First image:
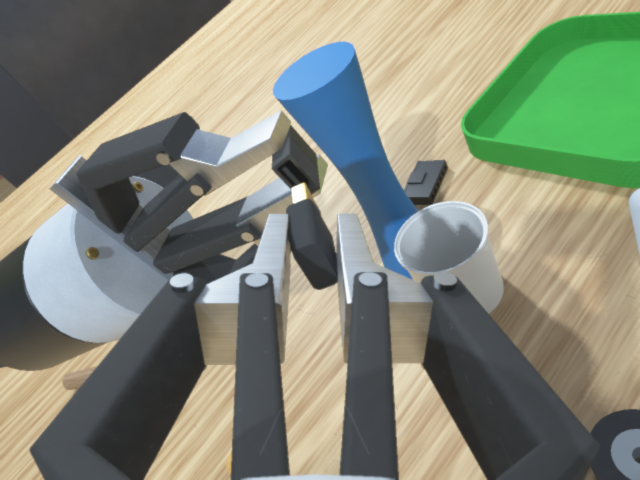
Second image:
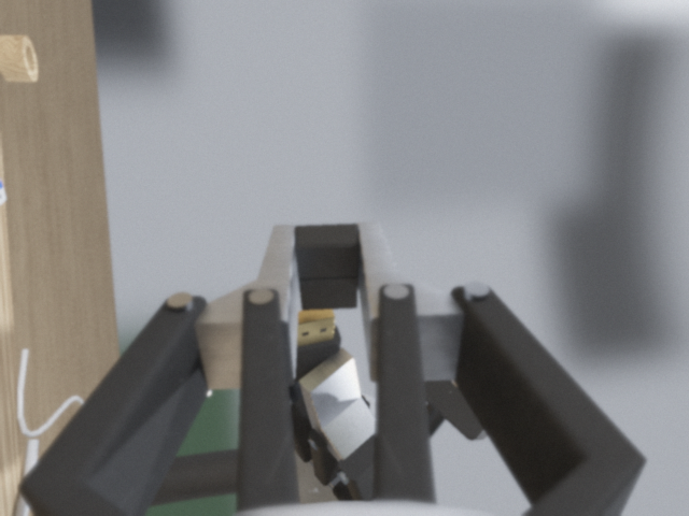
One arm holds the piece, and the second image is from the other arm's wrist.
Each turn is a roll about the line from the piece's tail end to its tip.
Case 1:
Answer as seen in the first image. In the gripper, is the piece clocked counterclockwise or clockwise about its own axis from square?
counterclockwise

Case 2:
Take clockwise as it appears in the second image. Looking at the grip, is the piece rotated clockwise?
yes

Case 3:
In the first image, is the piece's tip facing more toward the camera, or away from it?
away

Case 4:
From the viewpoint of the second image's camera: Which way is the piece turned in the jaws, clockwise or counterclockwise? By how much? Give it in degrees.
24° clockwise

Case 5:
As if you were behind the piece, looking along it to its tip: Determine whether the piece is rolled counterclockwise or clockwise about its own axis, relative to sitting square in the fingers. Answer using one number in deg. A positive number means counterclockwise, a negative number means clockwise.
24
